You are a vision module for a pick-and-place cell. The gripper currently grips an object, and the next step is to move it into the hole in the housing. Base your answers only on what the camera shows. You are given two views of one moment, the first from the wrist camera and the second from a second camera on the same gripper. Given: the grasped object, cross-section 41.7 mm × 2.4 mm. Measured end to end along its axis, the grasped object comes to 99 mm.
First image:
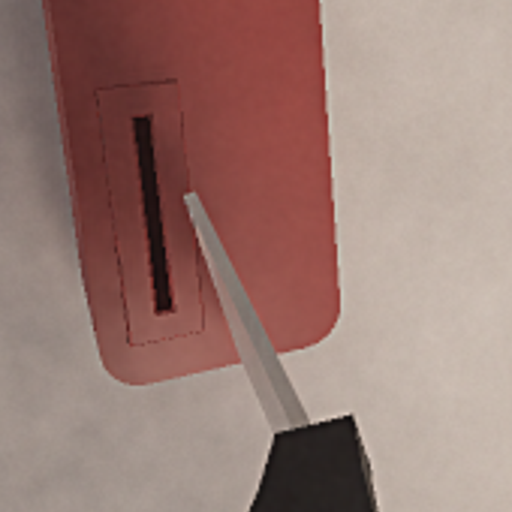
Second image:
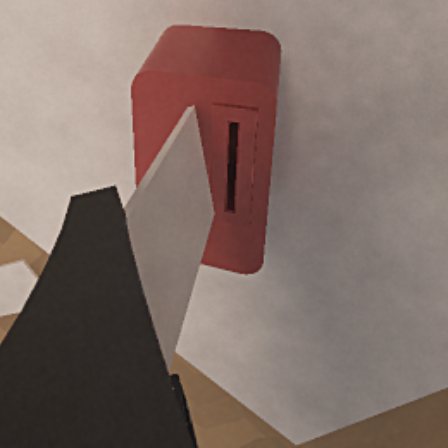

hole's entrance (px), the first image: (153,217)
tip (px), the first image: (218,277)
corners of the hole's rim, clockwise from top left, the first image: (133,118), (149,116), (172,310), (157,313)
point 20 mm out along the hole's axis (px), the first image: (170,246)
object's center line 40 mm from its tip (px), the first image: (278,409)
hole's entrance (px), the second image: (231,169)
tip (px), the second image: (201,160)
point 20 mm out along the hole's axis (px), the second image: (224,204)
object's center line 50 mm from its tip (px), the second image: (169,236)
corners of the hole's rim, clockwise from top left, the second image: (229,122), (238,123), (233,212), (225,210)
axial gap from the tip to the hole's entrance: 12 mm
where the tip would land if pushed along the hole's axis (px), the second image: (206,141)
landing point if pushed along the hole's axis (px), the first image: (205,258)

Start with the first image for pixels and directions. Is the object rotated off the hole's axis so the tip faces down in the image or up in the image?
up

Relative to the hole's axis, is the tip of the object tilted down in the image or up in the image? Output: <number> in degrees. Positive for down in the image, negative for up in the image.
-13

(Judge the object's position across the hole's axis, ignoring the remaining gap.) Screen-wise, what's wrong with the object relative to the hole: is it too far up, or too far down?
It's too far down on the screen.

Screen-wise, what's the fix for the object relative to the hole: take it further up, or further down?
Take it further up on the screen.

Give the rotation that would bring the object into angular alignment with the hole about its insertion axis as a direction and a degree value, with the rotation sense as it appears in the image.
clockwise 13 deg
